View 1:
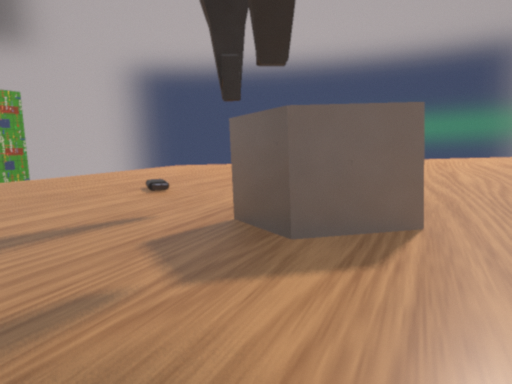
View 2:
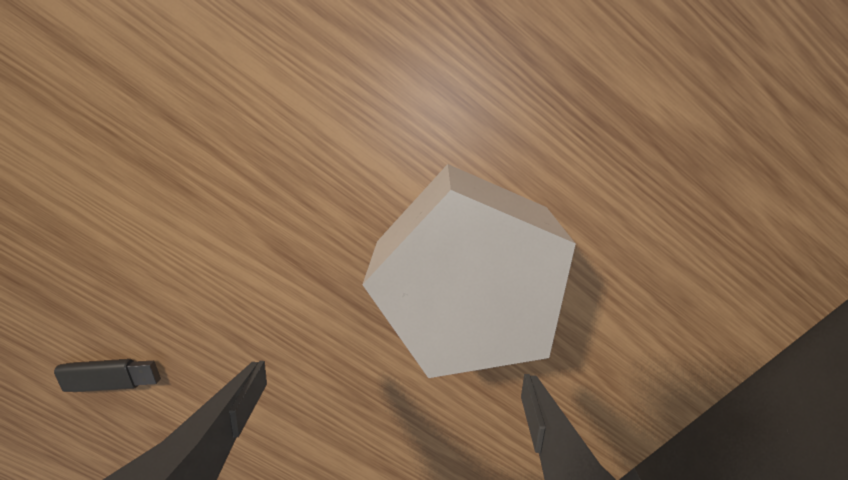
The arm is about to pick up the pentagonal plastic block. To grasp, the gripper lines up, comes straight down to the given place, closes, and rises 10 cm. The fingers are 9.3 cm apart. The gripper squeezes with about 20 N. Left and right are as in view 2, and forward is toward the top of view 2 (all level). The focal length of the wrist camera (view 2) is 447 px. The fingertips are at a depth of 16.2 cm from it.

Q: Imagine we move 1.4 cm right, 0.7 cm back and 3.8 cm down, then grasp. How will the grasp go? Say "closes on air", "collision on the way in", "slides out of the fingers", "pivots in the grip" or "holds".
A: slides out of the fingers
